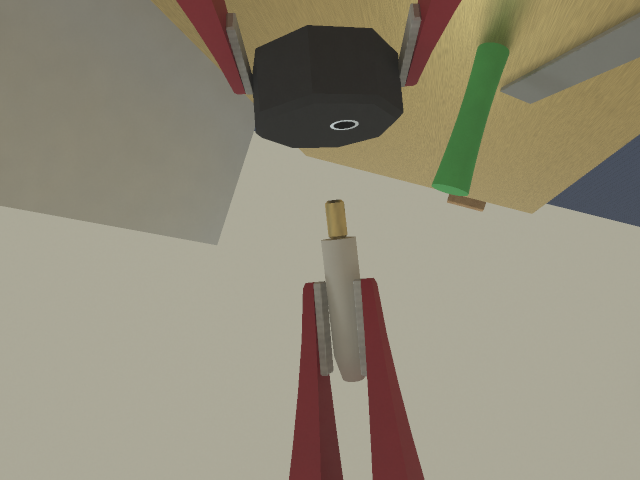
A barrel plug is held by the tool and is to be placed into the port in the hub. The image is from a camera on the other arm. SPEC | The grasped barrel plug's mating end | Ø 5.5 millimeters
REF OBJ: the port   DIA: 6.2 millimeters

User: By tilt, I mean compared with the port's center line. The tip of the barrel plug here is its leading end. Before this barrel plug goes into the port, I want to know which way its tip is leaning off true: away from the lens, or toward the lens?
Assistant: Toward the lens

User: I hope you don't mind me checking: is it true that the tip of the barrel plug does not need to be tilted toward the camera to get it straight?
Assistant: Yes

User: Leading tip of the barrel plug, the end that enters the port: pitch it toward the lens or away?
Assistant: Away

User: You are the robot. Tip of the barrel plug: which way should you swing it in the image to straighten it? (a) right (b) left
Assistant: a

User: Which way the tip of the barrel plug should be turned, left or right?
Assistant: It should be turned to the right.

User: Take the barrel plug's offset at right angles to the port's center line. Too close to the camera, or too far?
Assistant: Too far.

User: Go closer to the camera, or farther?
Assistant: Closer.

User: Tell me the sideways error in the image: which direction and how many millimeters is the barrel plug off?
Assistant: Left, 4.6 mm
